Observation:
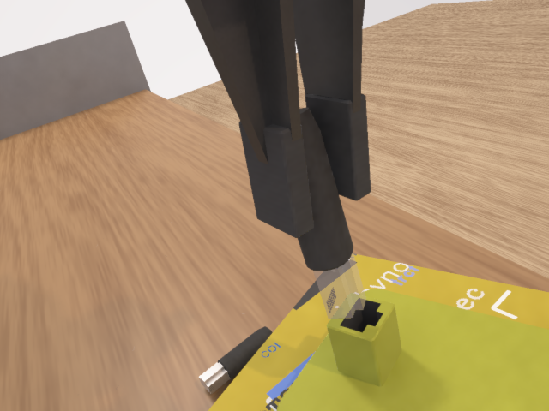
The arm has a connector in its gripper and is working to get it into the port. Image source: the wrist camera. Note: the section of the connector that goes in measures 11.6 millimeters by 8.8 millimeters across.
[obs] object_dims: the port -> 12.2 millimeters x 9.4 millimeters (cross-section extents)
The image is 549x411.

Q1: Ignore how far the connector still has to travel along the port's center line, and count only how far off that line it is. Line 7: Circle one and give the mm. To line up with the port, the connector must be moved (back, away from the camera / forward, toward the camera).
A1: Back, away from the camera, 4 mm

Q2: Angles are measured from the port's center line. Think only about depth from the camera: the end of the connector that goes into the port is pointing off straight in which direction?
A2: Toward the camera

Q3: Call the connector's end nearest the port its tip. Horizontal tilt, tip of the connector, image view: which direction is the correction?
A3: Left

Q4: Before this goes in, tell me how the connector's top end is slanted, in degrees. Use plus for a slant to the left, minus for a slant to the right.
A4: +4.1°

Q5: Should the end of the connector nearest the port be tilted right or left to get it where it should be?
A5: left

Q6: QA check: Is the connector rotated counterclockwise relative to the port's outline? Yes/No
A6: Yes

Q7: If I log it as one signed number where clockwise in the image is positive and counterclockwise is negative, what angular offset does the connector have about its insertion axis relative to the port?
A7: -17.9°

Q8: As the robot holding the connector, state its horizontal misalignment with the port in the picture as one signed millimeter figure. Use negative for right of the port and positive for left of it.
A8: +4 mm

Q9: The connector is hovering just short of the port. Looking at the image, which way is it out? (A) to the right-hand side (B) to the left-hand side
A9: B

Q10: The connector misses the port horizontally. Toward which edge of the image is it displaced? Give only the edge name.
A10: left
